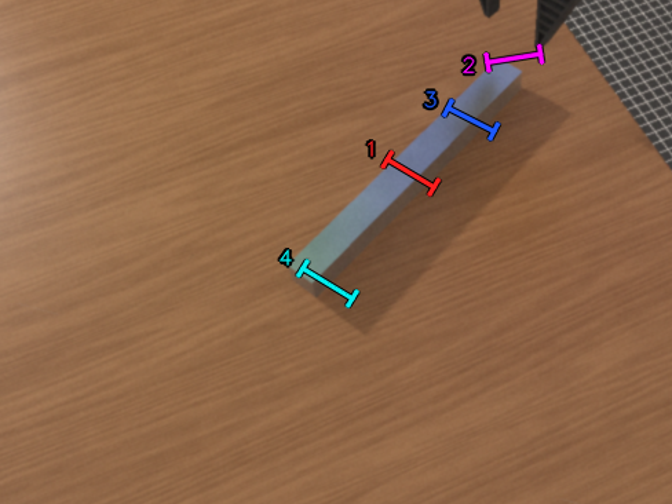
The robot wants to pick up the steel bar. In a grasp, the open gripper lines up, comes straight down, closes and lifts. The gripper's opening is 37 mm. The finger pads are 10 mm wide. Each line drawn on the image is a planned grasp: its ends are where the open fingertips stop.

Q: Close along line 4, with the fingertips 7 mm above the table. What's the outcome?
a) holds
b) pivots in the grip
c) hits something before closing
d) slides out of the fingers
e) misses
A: c
